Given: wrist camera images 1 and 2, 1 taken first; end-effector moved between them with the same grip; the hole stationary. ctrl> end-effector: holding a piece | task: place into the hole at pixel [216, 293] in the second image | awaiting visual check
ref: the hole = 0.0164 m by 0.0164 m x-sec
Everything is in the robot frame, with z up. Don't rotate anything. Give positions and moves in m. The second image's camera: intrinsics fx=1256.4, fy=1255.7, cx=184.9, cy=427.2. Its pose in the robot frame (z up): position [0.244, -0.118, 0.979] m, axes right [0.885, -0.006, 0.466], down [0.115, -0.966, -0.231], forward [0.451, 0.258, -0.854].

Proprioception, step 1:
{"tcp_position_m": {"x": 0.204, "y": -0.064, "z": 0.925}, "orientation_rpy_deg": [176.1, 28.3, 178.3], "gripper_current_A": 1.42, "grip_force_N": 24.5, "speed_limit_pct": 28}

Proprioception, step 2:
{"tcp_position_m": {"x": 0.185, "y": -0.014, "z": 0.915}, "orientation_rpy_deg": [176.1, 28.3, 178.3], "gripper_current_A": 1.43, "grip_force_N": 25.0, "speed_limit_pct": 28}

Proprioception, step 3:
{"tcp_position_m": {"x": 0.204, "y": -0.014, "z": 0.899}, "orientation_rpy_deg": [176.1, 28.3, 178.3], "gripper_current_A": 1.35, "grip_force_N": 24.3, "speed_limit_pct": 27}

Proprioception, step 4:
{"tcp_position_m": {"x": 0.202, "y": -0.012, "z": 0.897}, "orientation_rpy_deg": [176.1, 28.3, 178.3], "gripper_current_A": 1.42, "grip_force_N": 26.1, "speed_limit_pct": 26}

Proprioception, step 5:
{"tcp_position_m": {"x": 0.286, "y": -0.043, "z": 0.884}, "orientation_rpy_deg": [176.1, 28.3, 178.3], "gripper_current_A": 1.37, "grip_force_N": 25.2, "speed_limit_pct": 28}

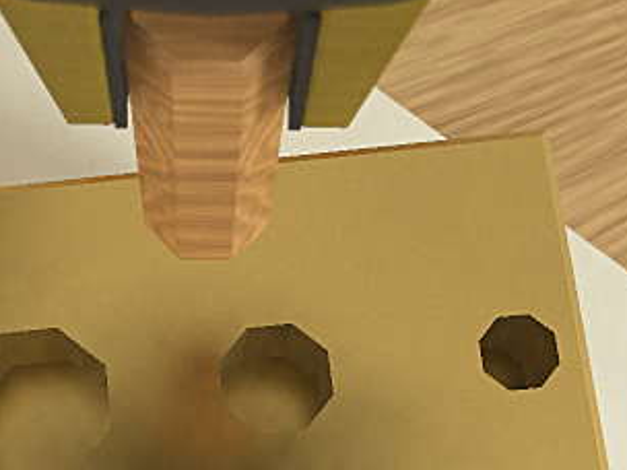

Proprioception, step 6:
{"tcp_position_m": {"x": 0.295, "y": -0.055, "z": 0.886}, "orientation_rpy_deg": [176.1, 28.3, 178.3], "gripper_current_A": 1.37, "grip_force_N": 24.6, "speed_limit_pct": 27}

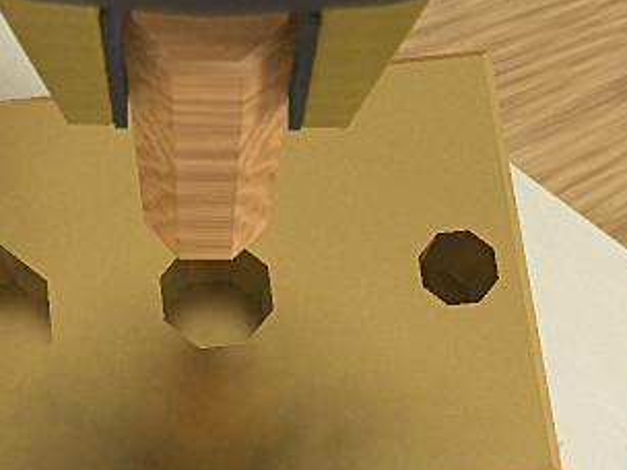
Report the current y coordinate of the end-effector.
-0.055
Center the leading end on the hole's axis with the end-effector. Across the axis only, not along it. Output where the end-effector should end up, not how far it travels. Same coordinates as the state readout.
{"x": 0.297, "y": -0.055, "z": 0.887}
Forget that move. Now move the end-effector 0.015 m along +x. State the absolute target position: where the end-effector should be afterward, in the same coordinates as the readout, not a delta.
{"x": 0.310, "y": -0.055, "z": 0.886}
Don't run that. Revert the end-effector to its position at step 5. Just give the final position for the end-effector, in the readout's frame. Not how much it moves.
{"x": 0.286, "y": -0.043, "z": 0.884}
